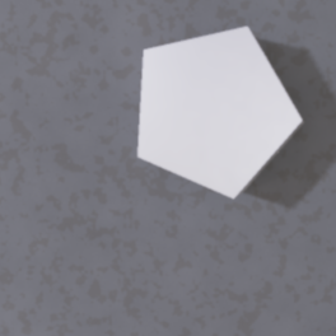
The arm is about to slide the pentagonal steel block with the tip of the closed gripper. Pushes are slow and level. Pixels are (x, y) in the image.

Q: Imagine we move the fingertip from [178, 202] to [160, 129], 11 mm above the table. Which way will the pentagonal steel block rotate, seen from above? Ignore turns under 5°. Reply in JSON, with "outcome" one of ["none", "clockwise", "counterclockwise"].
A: {"outcome": "clockwise"}
